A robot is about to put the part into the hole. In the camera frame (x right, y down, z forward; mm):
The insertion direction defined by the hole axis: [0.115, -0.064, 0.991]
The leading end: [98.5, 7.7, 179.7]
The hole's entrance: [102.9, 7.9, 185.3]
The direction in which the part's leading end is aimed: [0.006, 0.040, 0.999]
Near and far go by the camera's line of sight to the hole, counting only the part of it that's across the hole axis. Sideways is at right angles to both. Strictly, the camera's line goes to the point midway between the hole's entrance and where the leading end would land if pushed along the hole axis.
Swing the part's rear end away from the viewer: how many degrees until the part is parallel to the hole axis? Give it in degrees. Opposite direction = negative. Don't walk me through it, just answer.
-5

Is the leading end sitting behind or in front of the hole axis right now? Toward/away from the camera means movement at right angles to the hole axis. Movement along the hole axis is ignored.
In front

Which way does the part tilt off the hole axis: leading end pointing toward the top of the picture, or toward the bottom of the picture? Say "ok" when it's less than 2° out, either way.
Down
